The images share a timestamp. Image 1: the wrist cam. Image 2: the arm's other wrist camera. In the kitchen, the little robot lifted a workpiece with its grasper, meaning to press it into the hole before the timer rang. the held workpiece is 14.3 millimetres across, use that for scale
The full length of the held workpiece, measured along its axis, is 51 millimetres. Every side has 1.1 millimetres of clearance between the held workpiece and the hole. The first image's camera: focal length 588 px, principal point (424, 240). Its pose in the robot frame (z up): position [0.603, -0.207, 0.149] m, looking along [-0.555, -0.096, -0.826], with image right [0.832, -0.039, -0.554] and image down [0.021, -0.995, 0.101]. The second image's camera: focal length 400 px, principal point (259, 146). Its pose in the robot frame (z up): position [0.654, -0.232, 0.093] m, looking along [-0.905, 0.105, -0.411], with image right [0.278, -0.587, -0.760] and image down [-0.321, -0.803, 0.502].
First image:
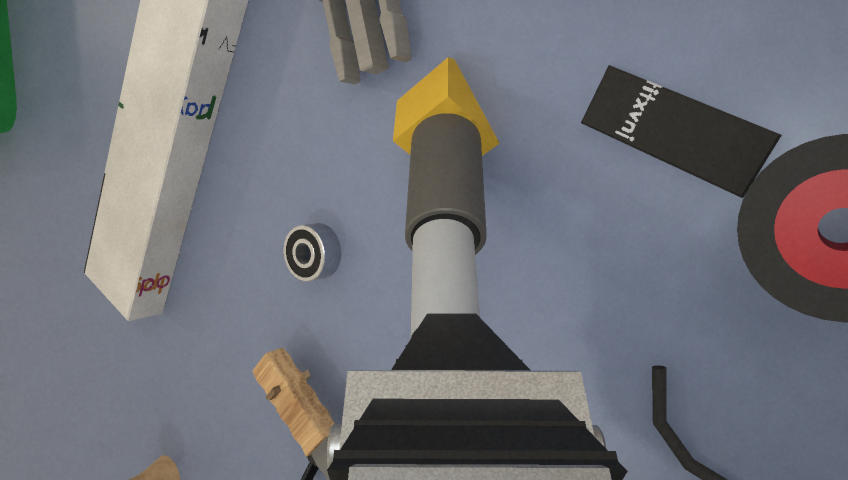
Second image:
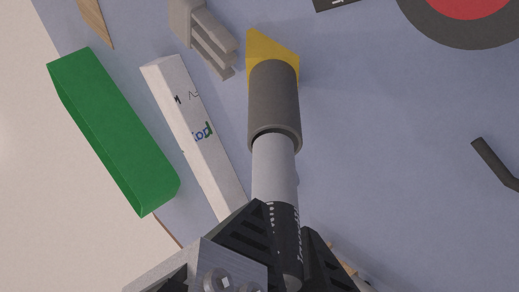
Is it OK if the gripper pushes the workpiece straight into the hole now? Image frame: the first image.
Yes. It's lined up and straight, so push it straight in.
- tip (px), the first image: (443, 239)
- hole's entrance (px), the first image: (445, 238)
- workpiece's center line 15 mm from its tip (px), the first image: (444, 289)
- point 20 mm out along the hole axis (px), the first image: (445, 307)
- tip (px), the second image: (273, 146)
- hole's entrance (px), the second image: (274, 144)
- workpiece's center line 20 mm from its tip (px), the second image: (274, 192)
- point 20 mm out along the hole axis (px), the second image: (276, 191)
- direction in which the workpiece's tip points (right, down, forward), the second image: [0.00, -0.72, 0.70]
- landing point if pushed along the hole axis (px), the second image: (273, 144)
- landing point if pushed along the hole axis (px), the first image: (443, 237)
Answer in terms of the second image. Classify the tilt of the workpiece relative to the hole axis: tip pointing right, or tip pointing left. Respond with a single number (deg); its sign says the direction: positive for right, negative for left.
0
